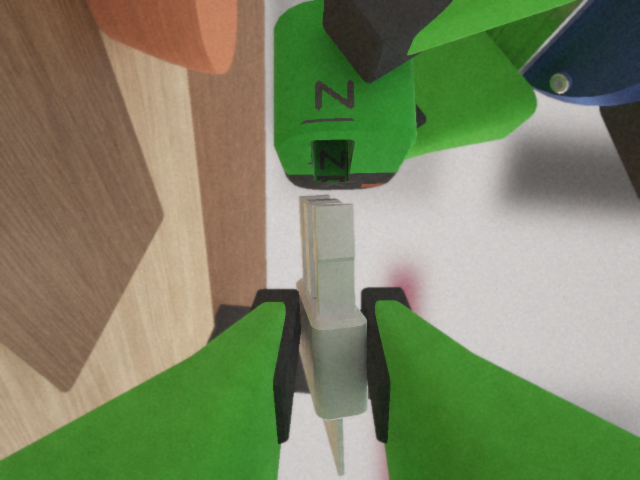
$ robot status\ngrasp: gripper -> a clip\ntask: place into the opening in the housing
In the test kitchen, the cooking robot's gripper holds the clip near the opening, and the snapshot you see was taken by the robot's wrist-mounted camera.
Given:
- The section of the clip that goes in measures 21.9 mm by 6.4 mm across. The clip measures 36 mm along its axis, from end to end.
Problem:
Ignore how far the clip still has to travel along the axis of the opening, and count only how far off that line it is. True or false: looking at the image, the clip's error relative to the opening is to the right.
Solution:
False
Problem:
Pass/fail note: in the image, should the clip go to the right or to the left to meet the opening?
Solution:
To the right
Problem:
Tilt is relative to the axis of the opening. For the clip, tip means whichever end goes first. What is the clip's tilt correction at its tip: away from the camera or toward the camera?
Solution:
The tip needs 19° away from the camera.
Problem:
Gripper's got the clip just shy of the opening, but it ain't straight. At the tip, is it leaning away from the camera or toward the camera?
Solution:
Toward
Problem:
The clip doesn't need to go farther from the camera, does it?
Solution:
No, it doesn't.
